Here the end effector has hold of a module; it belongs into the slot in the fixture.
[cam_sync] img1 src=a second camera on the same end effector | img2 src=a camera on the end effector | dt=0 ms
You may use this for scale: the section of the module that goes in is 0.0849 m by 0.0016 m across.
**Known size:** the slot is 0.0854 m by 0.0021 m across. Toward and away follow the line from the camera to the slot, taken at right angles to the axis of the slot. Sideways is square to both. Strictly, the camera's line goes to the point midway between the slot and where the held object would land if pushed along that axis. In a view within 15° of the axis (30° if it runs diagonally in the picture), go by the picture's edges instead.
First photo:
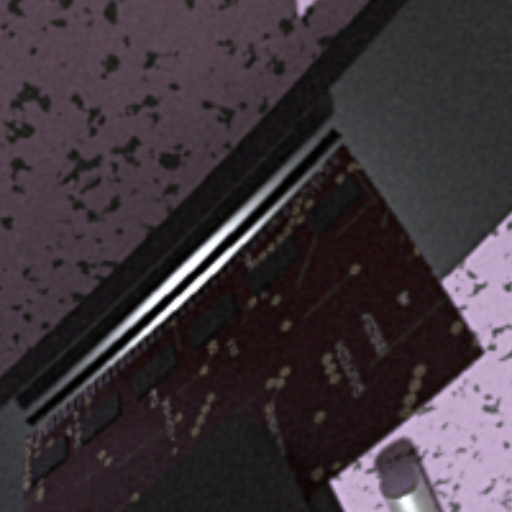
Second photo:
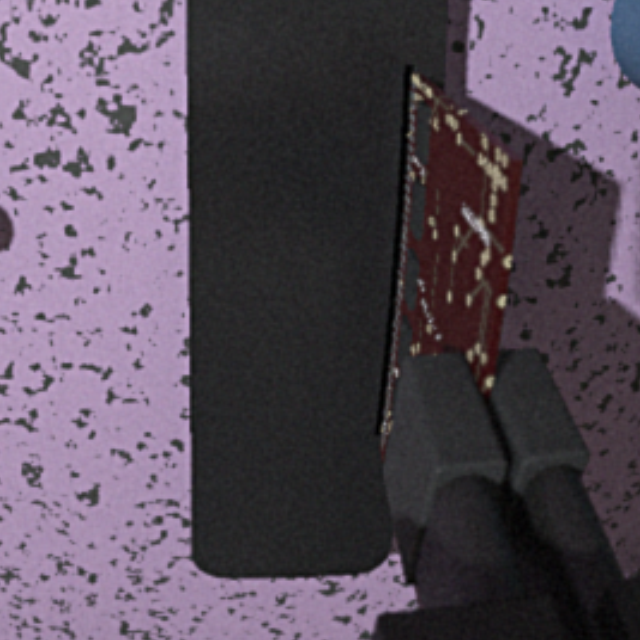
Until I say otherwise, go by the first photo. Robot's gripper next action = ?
It's lined up and straight, so slide it straight in.
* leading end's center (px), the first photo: (177, 309)
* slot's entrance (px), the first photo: (173, 294)
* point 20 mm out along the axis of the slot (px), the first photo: (187, 361)
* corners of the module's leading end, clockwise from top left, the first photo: (32, 432), (334, 150), (340, 156), (38, 435)
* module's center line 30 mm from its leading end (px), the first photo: (200, 421)
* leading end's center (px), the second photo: (402, 281)
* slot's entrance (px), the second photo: (397, 270)
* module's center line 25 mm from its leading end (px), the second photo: (429, 342)
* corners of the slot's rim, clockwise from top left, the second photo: (404, 73), (415, 73), (384, 431), (375, 431)
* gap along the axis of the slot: 5.0 mm
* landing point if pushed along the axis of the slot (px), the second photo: (397, 270)
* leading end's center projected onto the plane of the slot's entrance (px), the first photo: (174, 294)
